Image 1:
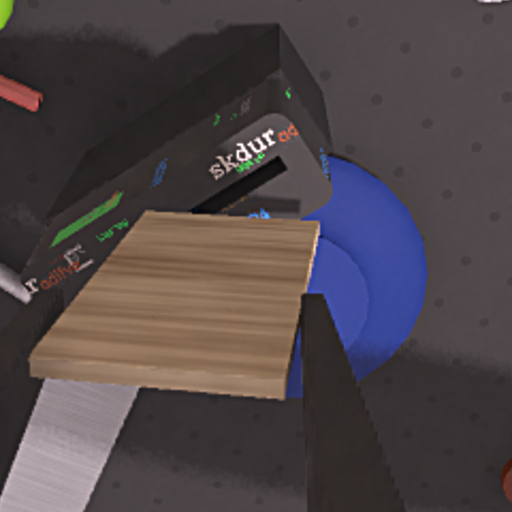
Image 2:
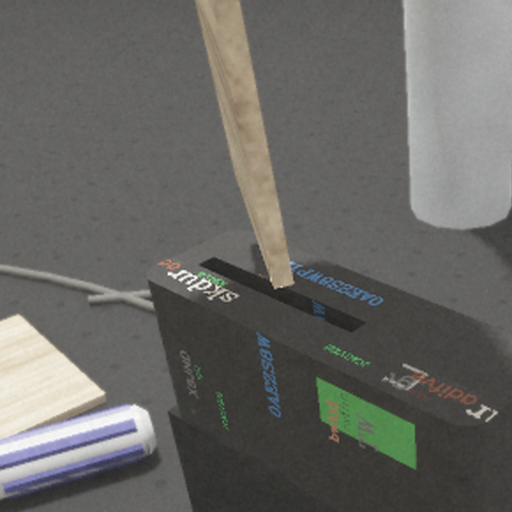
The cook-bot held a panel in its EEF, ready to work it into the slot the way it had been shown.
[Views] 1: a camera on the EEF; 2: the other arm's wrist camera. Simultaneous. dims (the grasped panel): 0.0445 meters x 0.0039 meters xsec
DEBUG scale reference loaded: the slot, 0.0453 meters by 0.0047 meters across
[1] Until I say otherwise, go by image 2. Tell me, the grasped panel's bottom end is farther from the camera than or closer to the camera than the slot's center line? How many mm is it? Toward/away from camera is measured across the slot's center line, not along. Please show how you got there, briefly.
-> Image 2: tip at (262, 224), slot at (277, 292)
Image 1: tip at (231, 222), slot at (212, 205)
Let g be the gap along the axis, d the offset away from image 2's camera, and s the offset to the right in image 2
s ≈ -1.2 mm
In image 2 it looks 13.7 mm out along the axis: 0.87 g + 0.49 d = 13.7
In image 1 it looks 5.5 mm across the axis (right is positive): 1.0 d + 0.06 s = 5.5
Solving: g = 12.6 mm, d = 5.6 mm
Answer: farther, 5.6 mm
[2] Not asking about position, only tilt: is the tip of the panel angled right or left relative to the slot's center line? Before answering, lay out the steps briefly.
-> Tip at (262, 224)
30 mm back along its center line: (231, 80)
If it were straight, that would be at (240, 71)
The difference has a component of 10.2 px left
At about 5.66 px/mm, that's 10.2 / 5.66 = 1.8 mm
Its back end leans asin(1.8 / 30) = 3° that way, so its tip points right
Answer: right
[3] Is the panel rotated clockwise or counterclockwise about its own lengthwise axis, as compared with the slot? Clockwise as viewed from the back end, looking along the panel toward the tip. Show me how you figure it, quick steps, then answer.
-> Across its tip, its midline runs from (252, 226) to (271, 222)
Matched to the slot, that would run from (255, 229) to (268, 220)
So it's rolled about 34° clockwise
Answer: clockwise
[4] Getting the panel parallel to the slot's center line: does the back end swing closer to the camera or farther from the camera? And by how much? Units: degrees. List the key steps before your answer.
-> Tip at (262, 224)
30 mm back along its center line: (231, 80)
If it were straight, that would be at (240, 71)
The difference has a component of 6.3 px closer to the camera
At about 1.67 px/mm, that's 6.3 / 1.67 = 3.8 mm
Its back end leans asin(3.8 / 30) = 7° that way, so its tip points farther from the camera
Answer: farther, 7°
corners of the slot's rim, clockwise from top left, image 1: (139, 240), (278, 154), (288, 169), (149, 253)
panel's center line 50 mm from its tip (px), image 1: (189, 305)
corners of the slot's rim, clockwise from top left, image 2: (197, 264), (213, 256), (367, 322), (351, 332)
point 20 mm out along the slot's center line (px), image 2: (265, 201)
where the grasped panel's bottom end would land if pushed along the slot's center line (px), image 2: (269, 279)
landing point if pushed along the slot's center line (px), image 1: (233, 203)
